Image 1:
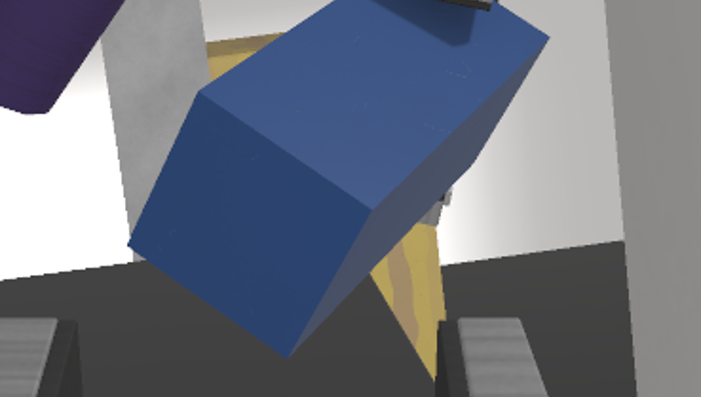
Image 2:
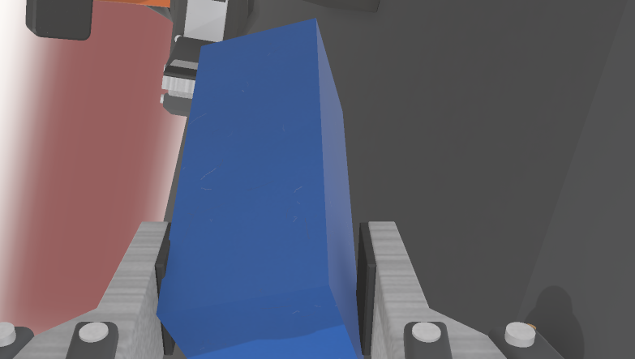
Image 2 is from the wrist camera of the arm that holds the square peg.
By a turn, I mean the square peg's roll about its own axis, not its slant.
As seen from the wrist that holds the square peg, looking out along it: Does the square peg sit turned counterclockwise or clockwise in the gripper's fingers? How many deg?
16° counterclockwise
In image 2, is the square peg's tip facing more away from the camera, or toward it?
Away
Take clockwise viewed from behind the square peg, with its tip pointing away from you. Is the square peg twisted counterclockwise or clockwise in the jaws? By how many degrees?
16° counterclockwise
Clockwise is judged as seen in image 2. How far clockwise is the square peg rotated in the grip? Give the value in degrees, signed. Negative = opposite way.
-16
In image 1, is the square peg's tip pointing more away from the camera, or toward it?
Toward
